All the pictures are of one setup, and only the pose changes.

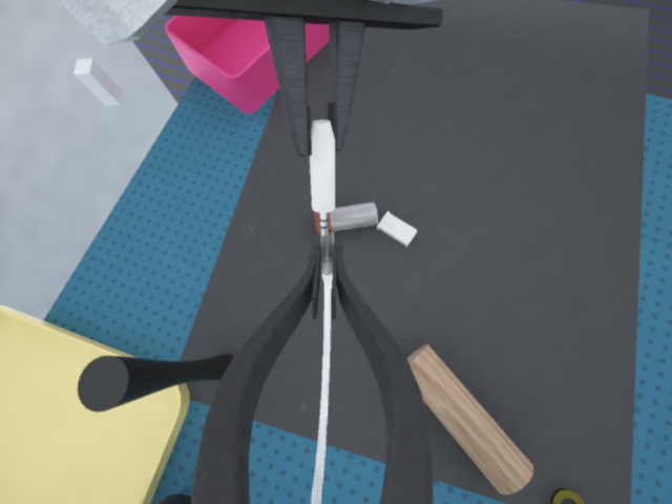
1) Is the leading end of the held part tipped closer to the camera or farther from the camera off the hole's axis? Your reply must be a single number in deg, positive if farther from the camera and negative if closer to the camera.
2.3
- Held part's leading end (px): (324, 234)
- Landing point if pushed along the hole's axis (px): (324, 235)
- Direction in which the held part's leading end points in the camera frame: [0.02, 0.84, 0.55]

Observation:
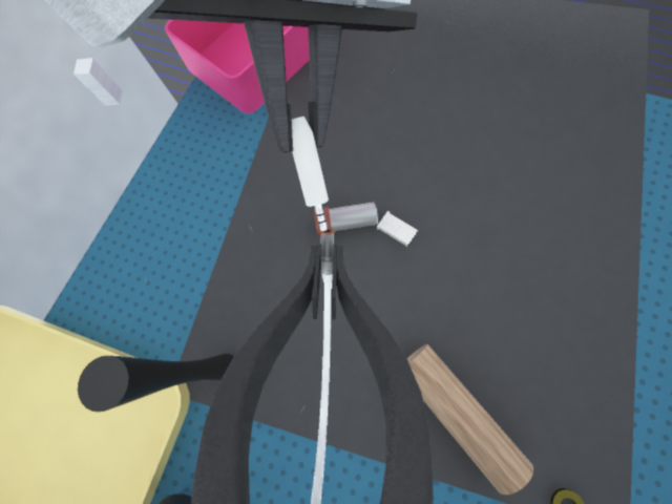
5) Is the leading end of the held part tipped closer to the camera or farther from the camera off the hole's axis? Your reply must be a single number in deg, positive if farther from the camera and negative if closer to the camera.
-7.3
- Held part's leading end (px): (324, 230)
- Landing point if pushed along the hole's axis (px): (324, 233)
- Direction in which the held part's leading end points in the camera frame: [0.23, 0.89, 0.39]

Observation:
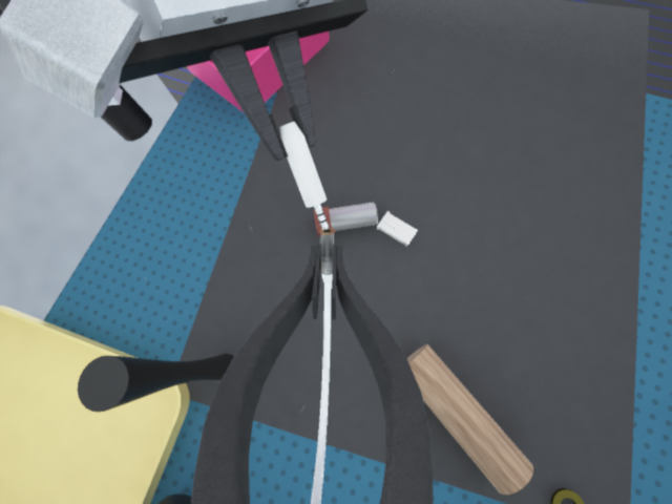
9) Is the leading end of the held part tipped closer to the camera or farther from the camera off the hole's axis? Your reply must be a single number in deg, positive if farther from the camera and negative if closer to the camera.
-7.8
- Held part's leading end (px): (326, 229)
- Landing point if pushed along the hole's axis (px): (326, 230)
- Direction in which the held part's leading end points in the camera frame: [0.33, 0.87, 0.37]

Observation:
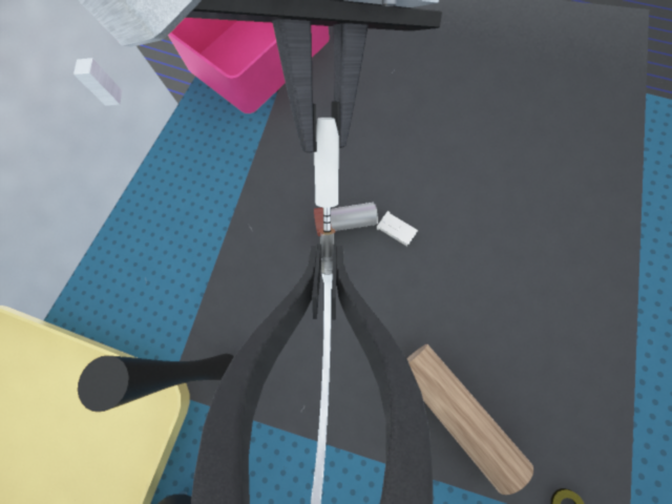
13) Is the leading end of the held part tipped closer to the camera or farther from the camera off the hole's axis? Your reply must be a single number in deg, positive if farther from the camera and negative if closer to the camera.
0.0
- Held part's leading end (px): (327, 230)
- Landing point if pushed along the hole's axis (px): (327, 231)
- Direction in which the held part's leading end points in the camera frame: [0.01, 0.86, 0.51]

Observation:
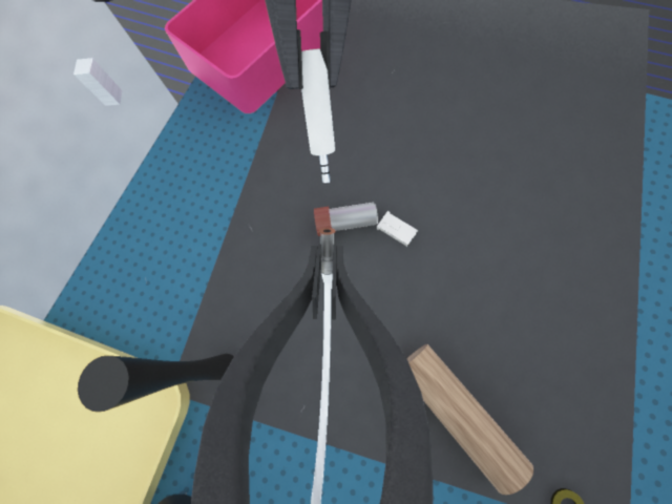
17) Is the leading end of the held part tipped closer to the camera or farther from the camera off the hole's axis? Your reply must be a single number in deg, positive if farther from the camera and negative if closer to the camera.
4.2
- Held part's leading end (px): (326, 182)
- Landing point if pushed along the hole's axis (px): (327, 231)
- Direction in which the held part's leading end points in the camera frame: [0.11, 0.81, 0.57]

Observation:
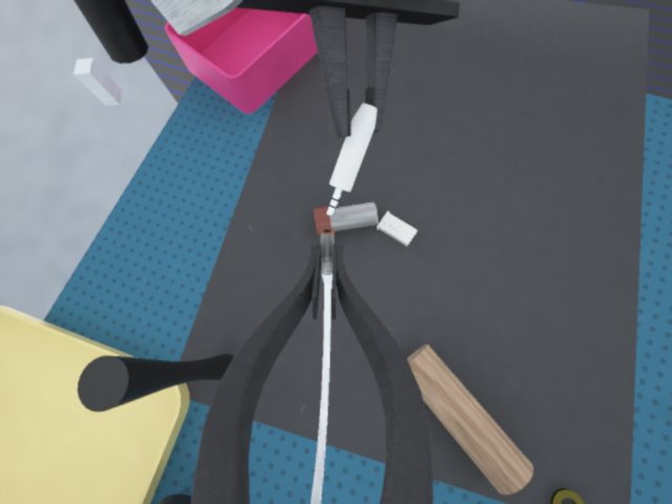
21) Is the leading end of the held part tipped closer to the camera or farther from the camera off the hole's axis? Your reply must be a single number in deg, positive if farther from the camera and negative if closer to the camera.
-12.3
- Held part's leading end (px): (329, 215)
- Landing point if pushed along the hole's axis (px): (329, 230)
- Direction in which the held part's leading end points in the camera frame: [-0.34, 0.89, 0.30]

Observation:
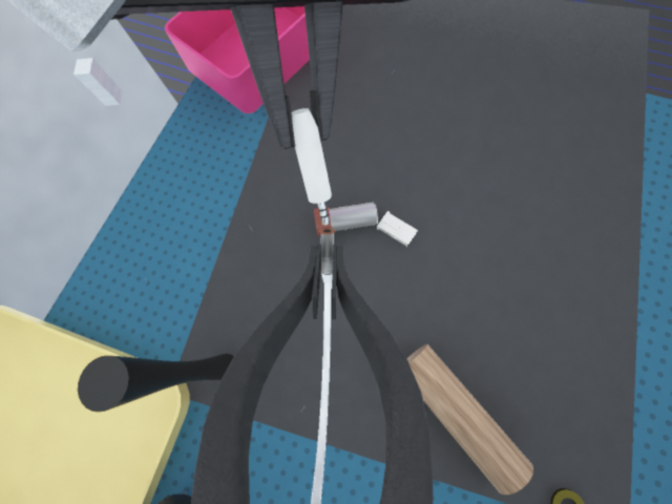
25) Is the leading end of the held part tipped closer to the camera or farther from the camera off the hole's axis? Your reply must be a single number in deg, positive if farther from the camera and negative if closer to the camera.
6.9
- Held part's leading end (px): (326, 223)
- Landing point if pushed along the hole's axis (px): (326, 234)
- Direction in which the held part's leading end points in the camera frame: [0.19, 0.78, 0.60]

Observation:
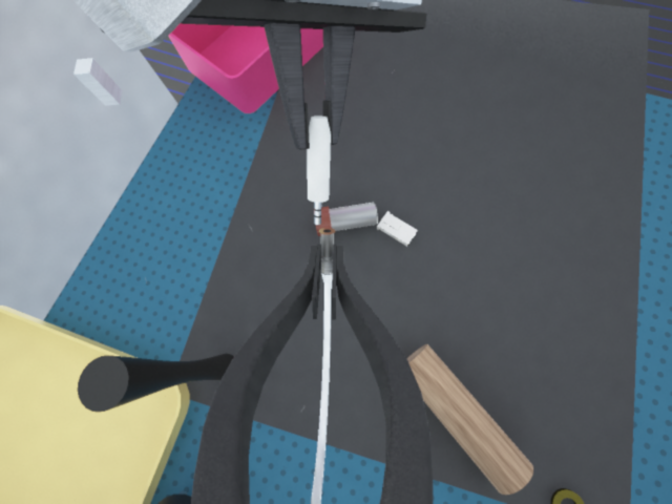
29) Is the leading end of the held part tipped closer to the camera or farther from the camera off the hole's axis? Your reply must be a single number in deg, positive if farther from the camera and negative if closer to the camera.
1.3
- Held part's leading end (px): (317, 223)
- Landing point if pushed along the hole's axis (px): (317, 224)
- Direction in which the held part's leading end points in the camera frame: [-0.03, 0.85, 0.53]
